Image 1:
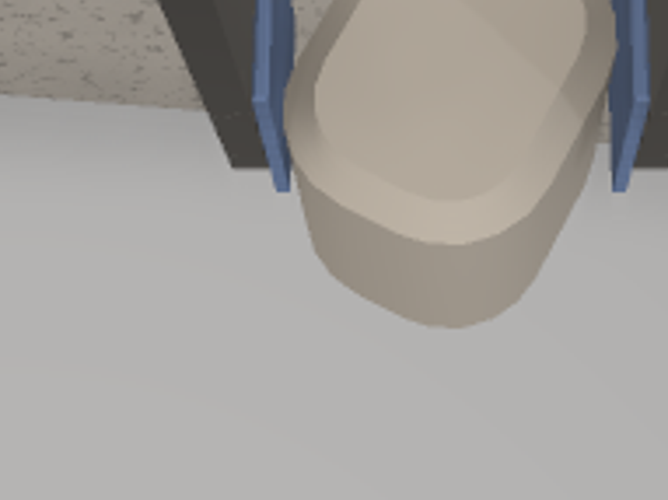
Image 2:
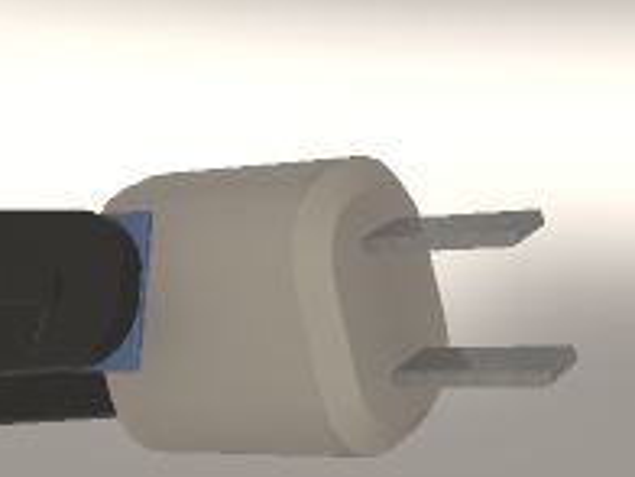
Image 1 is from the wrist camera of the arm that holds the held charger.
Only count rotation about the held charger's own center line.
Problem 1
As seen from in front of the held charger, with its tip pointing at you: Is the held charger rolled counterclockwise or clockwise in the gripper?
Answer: counterclockwise

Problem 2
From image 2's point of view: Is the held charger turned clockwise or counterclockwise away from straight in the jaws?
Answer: counterclockwise

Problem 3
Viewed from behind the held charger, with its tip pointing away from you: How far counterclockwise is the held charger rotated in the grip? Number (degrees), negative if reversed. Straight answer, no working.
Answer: -27.9

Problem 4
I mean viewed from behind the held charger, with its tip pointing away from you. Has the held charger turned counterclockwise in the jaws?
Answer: no

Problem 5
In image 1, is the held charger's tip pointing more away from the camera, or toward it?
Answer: away
